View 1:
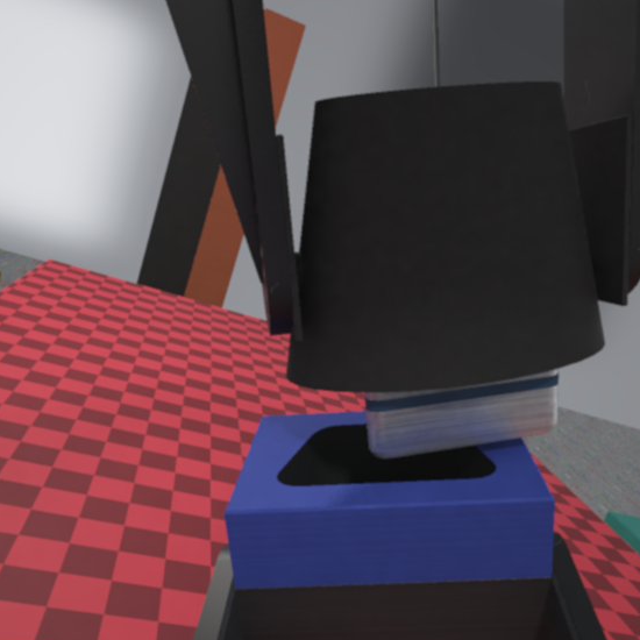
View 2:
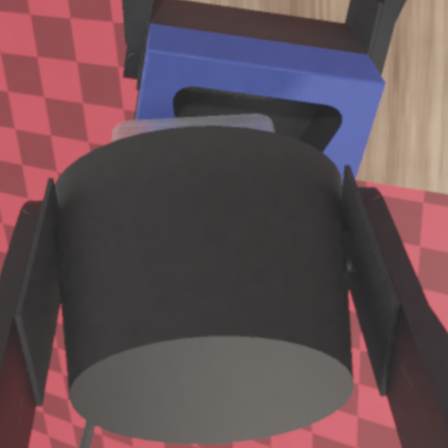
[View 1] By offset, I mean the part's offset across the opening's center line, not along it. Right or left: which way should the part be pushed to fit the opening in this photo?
It should be pushed to the left.

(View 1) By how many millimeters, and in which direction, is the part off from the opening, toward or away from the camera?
3.8 mm away from the camera

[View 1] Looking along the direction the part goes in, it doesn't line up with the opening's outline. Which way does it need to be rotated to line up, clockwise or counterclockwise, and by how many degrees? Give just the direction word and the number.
clockwise 12

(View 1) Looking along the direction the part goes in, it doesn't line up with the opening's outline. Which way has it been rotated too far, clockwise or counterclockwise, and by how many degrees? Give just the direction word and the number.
counterclockwise 12

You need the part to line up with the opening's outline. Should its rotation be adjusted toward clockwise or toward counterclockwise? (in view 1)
It should be adjusted toward clockwise.
